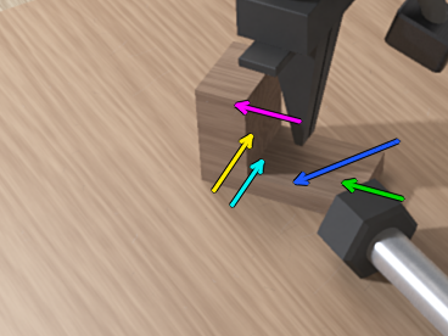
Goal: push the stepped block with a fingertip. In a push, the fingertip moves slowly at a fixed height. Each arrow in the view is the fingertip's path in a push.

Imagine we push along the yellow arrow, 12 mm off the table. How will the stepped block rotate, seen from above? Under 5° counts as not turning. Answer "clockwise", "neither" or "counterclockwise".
clockwise

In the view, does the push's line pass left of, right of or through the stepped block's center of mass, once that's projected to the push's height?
Left of it

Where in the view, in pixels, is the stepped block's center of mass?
(264, 134)

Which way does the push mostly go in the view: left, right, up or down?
up

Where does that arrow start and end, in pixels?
From (213, 190) to (250, 136)
